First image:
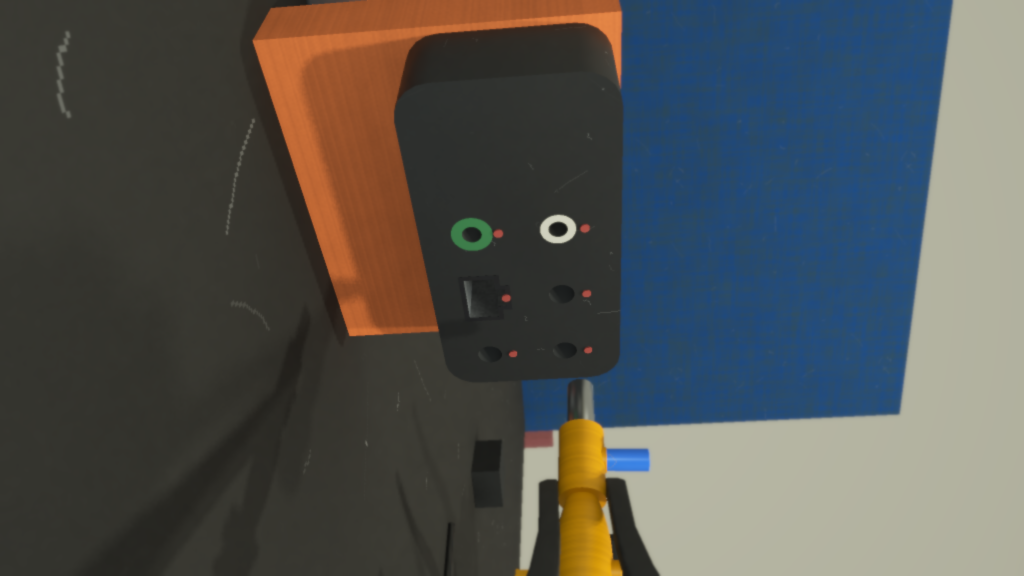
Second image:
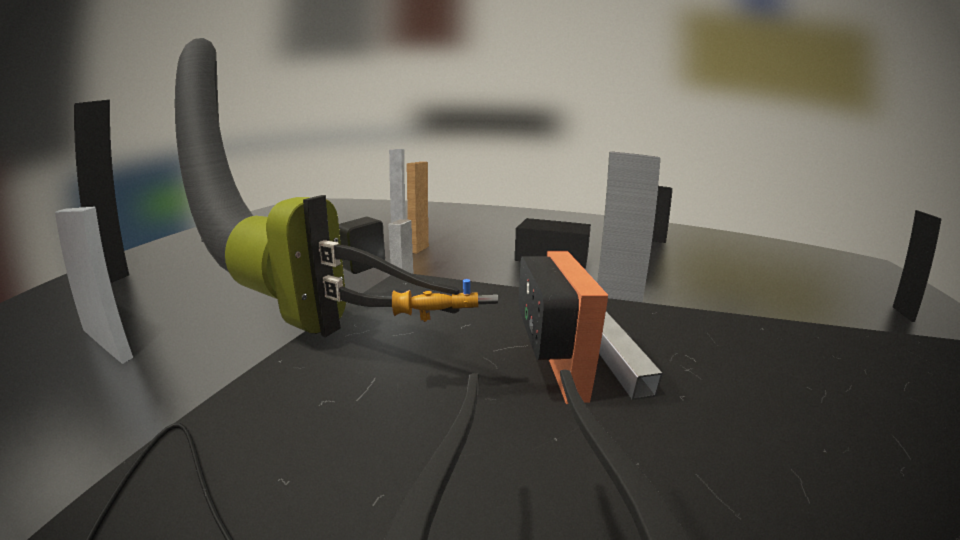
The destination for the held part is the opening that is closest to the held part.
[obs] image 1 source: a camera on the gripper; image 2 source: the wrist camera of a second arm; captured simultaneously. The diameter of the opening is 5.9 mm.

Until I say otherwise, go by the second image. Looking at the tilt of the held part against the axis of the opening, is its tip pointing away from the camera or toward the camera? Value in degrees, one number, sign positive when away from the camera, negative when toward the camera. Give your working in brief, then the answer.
If it were straight, the held part would be seen about 84° from end-on
It's seen about 86° from end-on
Its rear end leans 86 - 84 = 2° away from the camera, so its tip points toward the camera
=> -2
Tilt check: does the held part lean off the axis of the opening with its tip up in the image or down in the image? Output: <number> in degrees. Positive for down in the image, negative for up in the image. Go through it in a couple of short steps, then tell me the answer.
Tip at (497,299)
50 mm back along its center line: (416,302)
If it were straight, that would be at (416,299)
The difference has a component of 3.1 px down in the image
At about 1.63 px/mm, that's 3.1 / 1.63 = 1.9 mm
Its rear end leans asin(1.9 / 50) = 2° that way, so its tip points up in the image
=> -2
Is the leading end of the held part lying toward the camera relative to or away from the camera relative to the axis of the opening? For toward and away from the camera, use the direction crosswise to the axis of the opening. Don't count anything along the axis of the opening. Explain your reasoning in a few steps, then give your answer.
The second image: tip at (497,299), opening at (533,299)
The first image: tip at (580,386), opening at (561,294)
Let g be the gap along the axis, d the offset away from the second image's camera, and s the offset downward in the second image
s ≈ -0.3 mm
In the second image it looks 21.7 mm out along the axis: 0.98 g + 0.19 d = 21.7
In the first image it looks 20.2 mm out along the axis: 0.69 g - 0.67 d + 0.28 s = 20.2
Solving: g = 23.4 mm, d = -6.2 mm
=> toward
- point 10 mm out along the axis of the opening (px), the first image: (563,325)
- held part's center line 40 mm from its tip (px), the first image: (583,560)
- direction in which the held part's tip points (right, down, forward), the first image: [0.05, -0.68, 0.73]
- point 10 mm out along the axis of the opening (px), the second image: (517,299)
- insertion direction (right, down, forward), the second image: [1.00, 0.00, 0.07]
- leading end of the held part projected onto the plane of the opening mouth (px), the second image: (535,298)
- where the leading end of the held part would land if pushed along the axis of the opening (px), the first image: (574,311)
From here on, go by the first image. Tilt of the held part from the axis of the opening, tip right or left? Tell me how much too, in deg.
right, 2 degrees
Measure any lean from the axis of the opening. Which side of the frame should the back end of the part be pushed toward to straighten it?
Right
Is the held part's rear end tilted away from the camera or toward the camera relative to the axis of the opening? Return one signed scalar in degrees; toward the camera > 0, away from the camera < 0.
0
